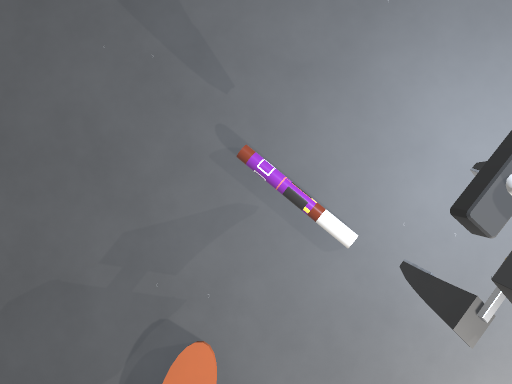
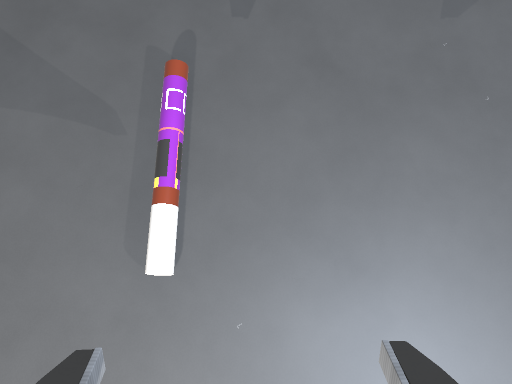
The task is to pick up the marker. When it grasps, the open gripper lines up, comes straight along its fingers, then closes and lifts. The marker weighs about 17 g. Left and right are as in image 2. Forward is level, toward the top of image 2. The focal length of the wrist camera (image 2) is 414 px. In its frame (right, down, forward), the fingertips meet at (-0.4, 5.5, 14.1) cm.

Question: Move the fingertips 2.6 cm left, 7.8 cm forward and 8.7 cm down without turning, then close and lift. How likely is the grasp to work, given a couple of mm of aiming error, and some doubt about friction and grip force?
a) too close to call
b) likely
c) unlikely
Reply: a

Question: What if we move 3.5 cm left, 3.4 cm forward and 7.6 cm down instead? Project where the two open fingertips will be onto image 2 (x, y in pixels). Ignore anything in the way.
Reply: (91, 279) and (266, 276)

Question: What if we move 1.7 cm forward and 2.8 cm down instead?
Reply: (130, 309) and (355, 304)
